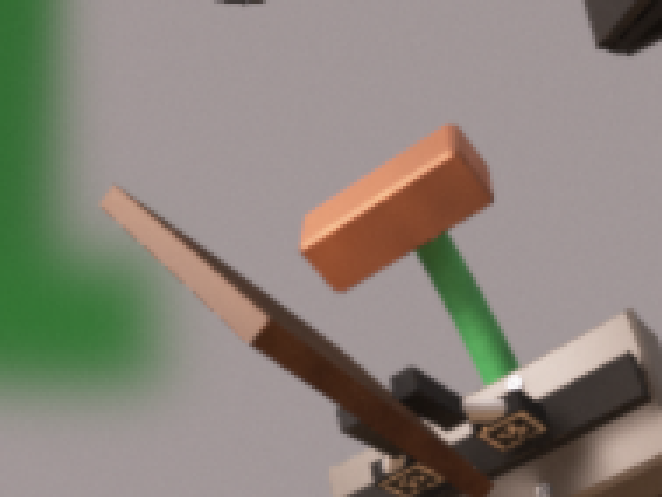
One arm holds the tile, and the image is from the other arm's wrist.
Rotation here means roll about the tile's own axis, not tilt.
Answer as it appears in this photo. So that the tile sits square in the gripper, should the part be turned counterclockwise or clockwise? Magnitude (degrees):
clockwise, 31°
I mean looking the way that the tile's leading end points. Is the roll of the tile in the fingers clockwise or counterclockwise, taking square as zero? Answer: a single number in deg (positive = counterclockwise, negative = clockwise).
-31
